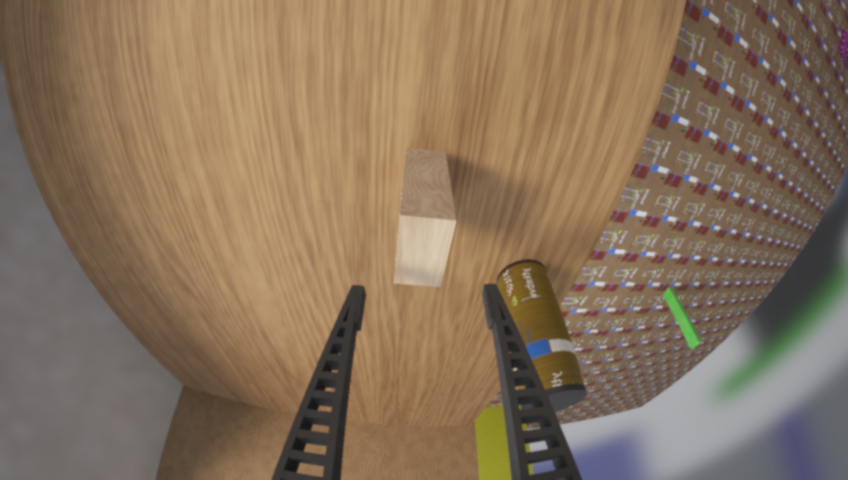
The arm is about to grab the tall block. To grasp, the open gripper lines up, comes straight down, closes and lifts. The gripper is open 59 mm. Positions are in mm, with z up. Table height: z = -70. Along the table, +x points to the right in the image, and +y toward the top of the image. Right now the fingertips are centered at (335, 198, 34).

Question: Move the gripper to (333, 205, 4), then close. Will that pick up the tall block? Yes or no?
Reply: Yes

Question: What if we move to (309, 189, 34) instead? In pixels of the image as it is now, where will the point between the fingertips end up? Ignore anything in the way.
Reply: (375, 300)

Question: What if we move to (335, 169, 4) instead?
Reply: (423, 283)
